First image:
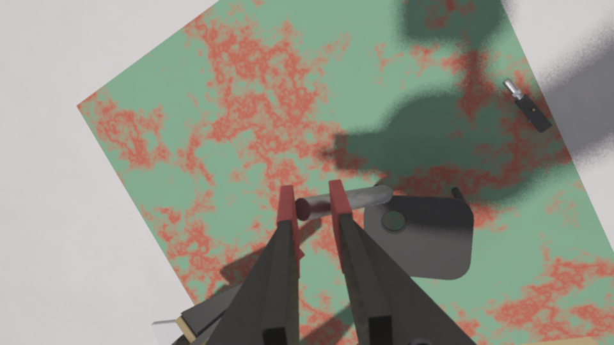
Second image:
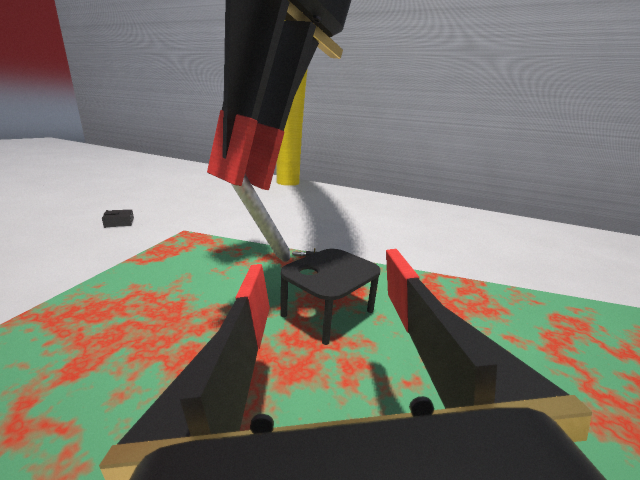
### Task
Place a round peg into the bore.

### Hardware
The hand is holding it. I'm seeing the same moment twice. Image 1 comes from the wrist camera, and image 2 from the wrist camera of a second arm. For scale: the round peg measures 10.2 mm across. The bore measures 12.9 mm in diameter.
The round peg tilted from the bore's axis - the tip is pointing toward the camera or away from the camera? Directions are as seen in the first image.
Away
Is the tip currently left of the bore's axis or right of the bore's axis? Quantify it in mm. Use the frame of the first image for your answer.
3.8 mm left
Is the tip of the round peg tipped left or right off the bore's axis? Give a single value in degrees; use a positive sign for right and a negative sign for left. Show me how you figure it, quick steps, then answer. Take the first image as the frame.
Tip at (389, 192)
50 mm back along its center line: (336, 202)
If it were straight, that would be at (385, 224)
The difference has a component of 51.9 px left
At about 2.18 px/mm, that's 51.9 / 2.18 = 23.8 mm
Its back end leans asin(23.8 / 50) = 28° that way, so its tip points right
So: 28
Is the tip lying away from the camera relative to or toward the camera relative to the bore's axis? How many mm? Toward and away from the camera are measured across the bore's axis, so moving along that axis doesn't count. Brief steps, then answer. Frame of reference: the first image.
The first image: tip at (389, 192), bore at (393, 222)
The second image: tip at (286, 258), bore at (308, 269)
Let g be the gap along the axis, d the offset away from the first image's camera, and s the offset to the right in the first image
s ≈ -3.8 mm
In the first image it looks -16.6 mm out along the axis: 0.36 g + 0.93 d + 0.02 s = -16.6
In the second image it looks 6.8 mm out along the axis: 0.89 g - 0.33 d + 0.33 s = 6.8
Solving: g = 2.2 mm, d = -18.6 mm
So: 18.6 mm toward
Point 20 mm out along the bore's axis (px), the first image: (393, 235)
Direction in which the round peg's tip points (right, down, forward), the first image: [0.67, -0.05, 0.74]
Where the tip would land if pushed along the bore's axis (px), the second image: (286, 261)
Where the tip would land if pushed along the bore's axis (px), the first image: (389, 191)
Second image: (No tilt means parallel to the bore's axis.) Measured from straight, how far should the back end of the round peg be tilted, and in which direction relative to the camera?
15°, away from the camera
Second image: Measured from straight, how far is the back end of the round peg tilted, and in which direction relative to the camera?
15°, toward the camera
